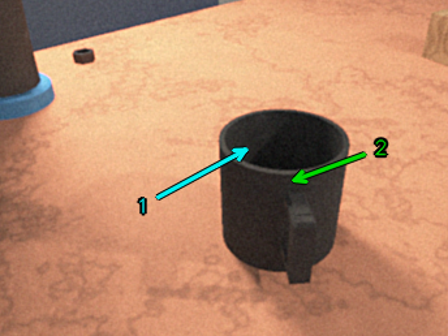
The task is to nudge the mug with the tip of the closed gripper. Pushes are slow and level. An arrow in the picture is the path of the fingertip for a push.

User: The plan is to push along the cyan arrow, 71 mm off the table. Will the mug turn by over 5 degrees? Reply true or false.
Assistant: true
